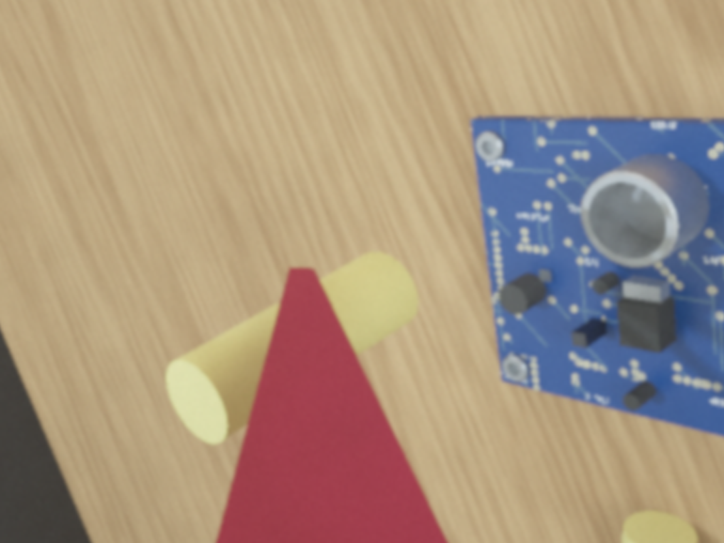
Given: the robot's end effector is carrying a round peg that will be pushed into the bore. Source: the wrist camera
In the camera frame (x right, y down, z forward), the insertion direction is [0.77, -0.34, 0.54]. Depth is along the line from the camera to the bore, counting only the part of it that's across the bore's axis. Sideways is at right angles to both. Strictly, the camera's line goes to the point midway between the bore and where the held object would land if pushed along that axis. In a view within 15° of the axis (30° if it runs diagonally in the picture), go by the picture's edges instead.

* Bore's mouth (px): (626, 220)
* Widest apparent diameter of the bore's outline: 84 px
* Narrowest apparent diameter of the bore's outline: 70 px
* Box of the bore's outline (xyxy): [588, 182, 666, 258]
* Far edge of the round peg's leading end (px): (364, 302)
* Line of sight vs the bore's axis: 35 deg
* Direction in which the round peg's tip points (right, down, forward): [0.77, -0.38, 0.52]
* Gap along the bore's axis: 43.5 mm
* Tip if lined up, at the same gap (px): (484, 308)
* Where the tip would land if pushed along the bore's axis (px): (527, 210)

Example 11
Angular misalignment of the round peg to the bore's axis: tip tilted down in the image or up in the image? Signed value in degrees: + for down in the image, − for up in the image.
-1

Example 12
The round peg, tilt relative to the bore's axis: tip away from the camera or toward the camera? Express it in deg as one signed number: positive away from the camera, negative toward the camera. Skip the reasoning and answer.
-2

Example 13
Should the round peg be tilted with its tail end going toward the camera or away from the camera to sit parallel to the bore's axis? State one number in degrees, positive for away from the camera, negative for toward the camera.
-2

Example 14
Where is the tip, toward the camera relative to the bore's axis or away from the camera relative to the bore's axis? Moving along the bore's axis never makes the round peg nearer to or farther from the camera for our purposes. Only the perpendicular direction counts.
Away

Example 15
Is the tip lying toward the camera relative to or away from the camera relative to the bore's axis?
Away

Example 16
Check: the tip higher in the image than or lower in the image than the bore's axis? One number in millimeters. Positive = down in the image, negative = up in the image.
-11.0

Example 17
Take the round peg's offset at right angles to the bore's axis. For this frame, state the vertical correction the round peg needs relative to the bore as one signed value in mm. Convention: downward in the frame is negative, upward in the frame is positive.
-11.0 mm
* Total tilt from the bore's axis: 2 deg
